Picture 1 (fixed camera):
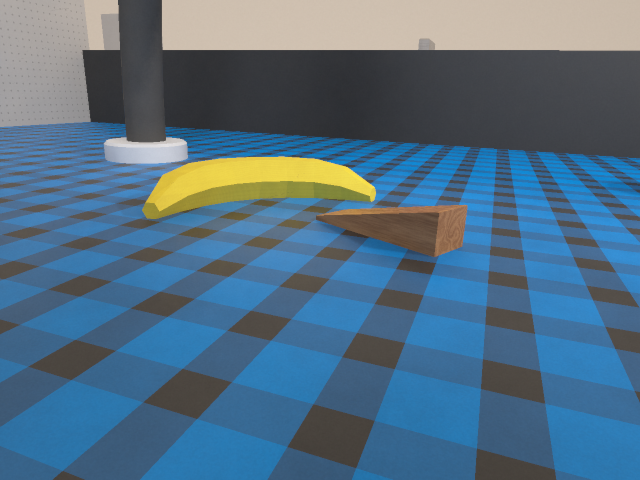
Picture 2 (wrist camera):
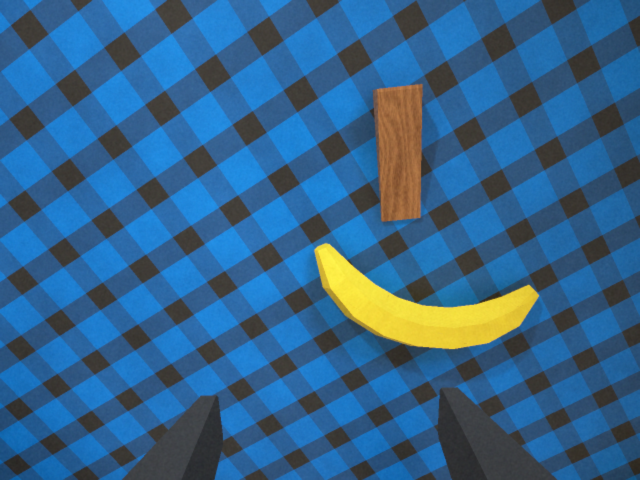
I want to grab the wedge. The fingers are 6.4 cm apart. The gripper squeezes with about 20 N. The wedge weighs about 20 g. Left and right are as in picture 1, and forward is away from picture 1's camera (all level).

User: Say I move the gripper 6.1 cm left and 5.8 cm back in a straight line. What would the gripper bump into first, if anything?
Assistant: Nothing
